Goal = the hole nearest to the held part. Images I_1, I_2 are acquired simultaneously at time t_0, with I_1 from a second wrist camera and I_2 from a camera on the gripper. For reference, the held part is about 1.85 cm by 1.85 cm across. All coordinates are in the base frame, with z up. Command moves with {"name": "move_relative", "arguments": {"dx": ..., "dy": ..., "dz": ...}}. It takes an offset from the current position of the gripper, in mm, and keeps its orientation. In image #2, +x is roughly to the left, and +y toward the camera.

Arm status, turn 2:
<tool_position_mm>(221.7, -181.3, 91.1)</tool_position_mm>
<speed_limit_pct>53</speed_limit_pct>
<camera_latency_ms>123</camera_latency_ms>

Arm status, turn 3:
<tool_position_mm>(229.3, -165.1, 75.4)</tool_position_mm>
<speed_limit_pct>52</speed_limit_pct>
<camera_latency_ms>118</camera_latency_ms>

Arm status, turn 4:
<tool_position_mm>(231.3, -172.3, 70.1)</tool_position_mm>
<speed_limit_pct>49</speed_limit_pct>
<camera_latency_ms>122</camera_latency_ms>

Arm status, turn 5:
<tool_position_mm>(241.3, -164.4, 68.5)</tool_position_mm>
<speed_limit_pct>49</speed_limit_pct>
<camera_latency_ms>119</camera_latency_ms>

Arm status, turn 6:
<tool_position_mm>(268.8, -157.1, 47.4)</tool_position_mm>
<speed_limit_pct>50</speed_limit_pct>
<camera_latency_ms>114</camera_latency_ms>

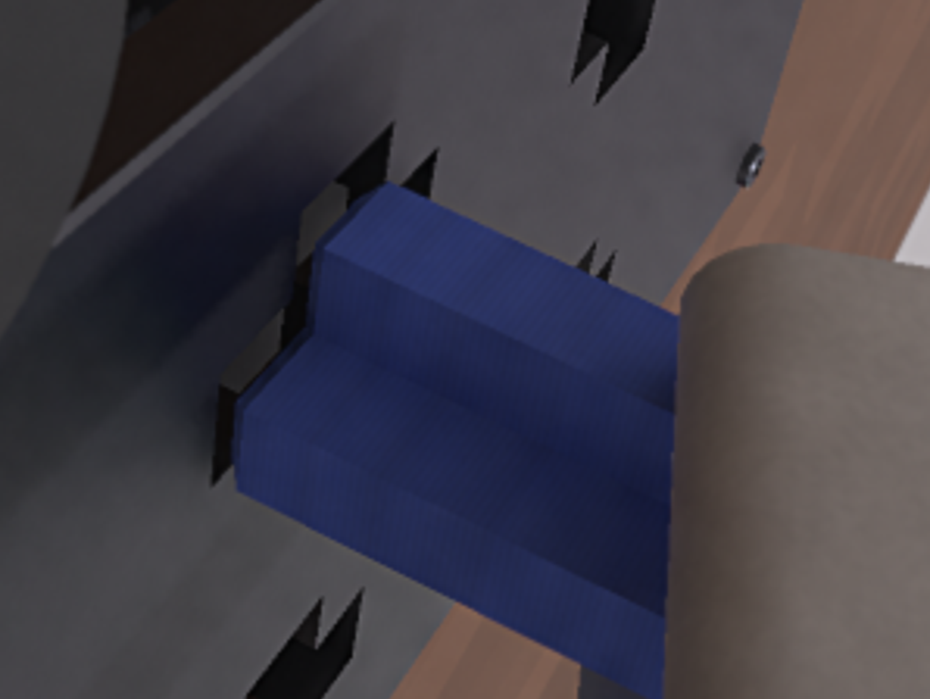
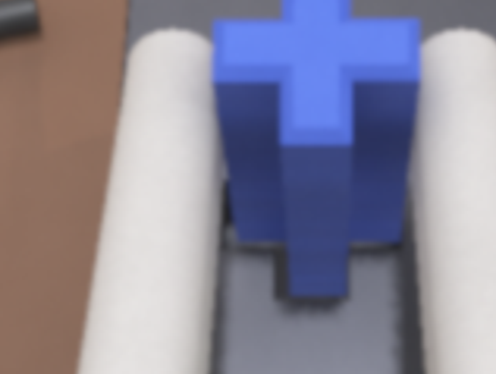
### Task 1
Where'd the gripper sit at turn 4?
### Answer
(231.3, -172.3, 70.1)
